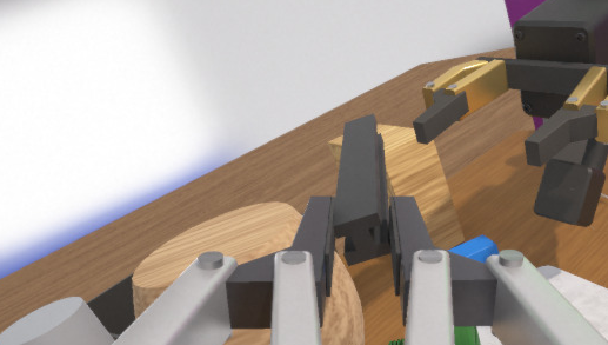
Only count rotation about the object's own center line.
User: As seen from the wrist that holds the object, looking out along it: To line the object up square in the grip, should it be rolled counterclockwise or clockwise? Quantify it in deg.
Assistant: 19.5 degrees clockwise

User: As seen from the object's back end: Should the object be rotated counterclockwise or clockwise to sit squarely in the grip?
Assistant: clockwise
